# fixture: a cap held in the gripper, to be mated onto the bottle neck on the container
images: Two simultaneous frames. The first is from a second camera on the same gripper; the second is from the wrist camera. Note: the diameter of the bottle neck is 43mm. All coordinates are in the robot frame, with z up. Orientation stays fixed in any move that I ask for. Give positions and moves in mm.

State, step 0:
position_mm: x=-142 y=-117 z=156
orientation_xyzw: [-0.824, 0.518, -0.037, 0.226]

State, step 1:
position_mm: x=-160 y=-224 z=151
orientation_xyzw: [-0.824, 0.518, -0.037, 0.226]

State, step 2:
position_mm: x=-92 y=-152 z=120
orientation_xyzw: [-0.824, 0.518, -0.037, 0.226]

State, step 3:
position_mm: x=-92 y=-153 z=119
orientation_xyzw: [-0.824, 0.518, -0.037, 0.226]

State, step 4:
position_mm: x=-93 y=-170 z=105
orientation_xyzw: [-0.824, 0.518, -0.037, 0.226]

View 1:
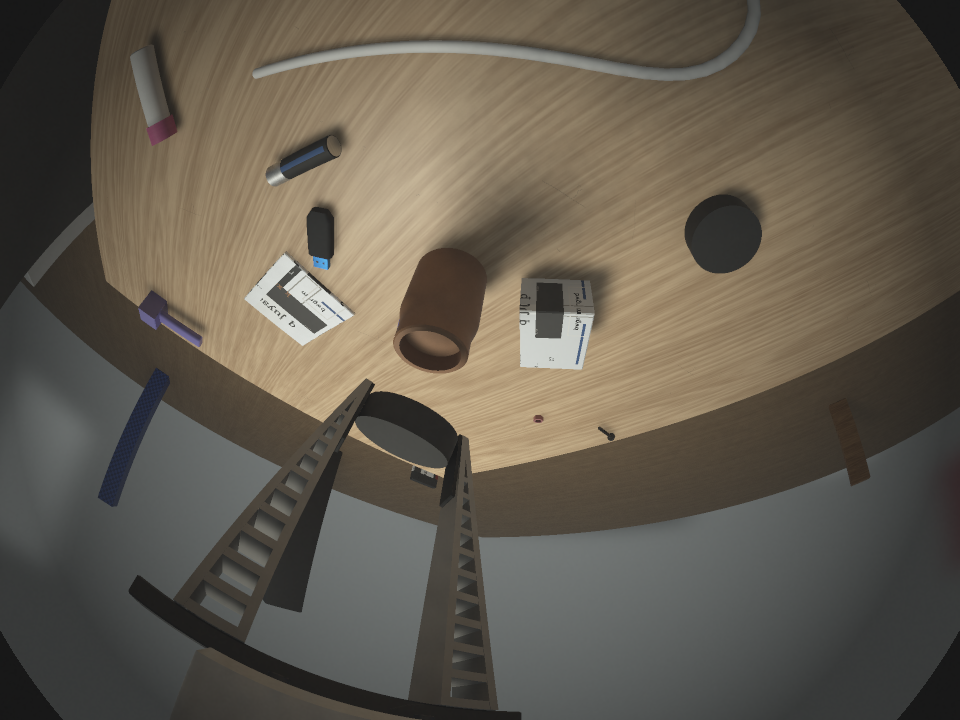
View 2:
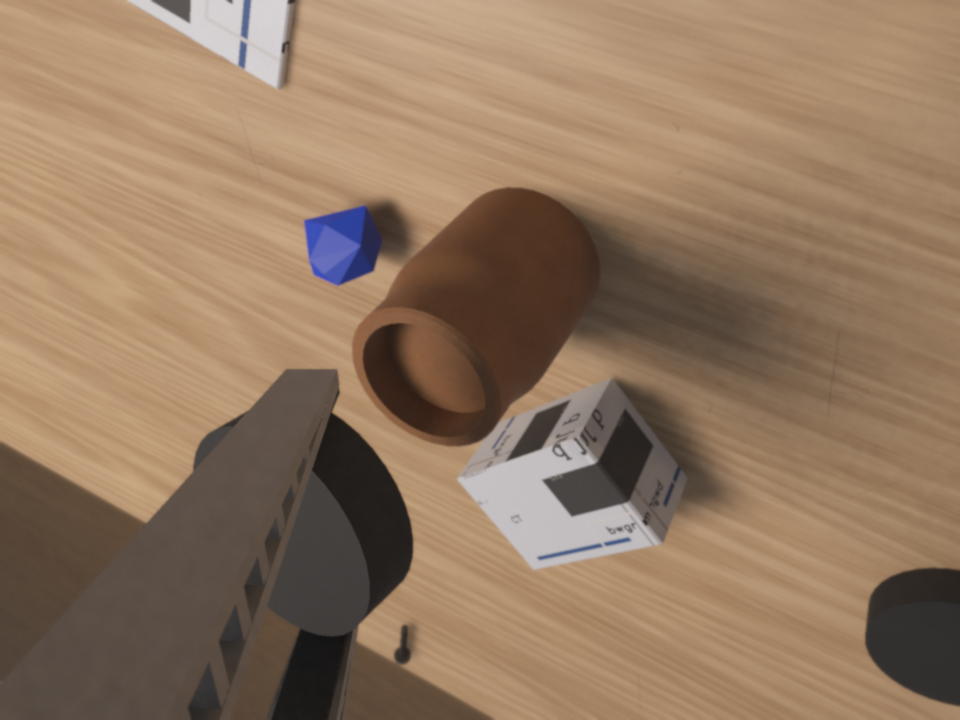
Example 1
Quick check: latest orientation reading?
[-0.824, 0.518, -0.037, 0.226]

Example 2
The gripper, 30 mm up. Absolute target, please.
x=-93 y=-170 z=135

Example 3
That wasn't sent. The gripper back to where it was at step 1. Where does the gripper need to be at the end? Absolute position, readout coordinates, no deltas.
x=-160 y=-224 z=151
